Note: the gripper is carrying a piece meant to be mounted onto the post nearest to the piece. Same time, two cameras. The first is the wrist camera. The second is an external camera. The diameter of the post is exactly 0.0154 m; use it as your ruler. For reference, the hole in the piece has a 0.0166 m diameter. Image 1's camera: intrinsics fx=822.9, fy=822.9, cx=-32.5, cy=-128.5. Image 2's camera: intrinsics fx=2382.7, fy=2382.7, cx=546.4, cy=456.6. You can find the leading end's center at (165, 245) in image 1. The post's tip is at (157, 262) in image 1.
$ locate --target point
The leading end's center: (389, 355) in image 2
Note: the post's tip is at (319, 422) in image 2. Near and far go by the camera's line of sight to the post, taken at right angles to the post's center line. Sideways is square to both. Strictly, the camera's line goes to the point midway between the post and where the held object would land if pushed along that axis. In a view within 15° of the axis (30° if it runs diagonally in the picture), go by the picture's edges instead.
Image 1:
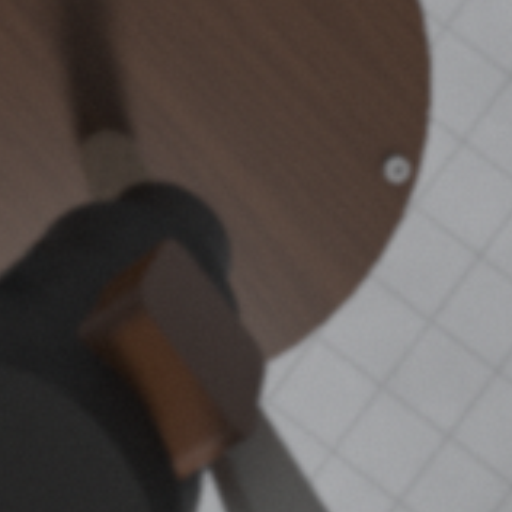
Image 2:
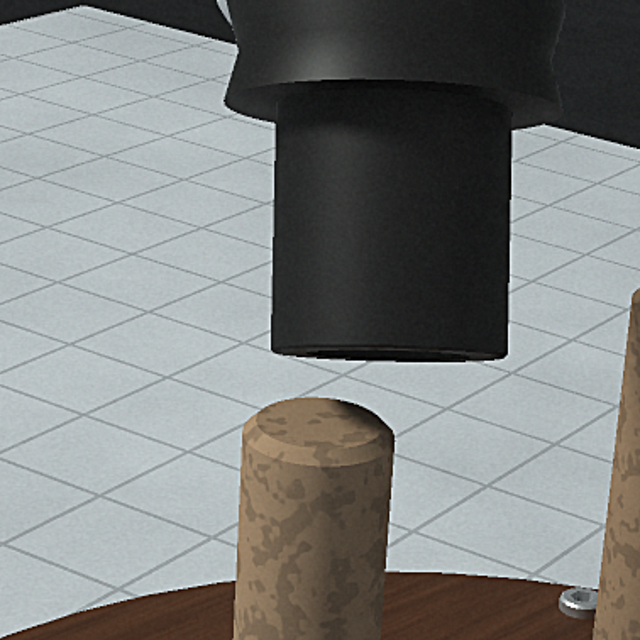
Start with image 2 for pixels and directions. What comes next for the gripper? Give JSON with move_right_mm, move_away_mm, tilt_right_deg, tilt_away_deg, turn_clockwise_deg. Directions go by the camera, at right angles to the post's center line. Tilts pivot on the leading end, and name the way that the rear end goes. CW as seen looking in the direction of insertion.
{"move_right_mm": -6.5, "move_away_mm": -0.5, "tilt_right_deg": 2, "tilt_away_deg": -26, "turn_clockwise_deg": 0}
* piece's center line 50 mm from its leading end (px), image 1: (75, 404)
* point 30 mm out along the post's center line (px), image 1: (198, 351)
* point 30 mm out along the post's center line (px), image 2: (336, 136)
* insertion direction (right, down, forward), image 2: [-0.09, 0.91, 0.41]
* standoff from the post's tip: 8 mm
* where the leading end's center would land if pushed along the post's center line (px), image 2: (384, 424)
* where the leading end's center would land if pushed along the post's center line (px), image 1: (156, 227)
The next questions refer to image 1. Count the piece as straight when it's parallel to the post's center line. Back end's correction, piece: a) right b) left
a
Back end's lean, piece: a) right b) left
b
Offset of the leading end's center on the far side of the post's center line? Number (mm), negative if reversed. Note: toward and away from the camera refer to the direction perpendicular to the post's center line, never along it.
-6
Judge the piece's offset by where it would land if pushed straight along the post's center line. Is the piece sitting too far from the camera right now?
No
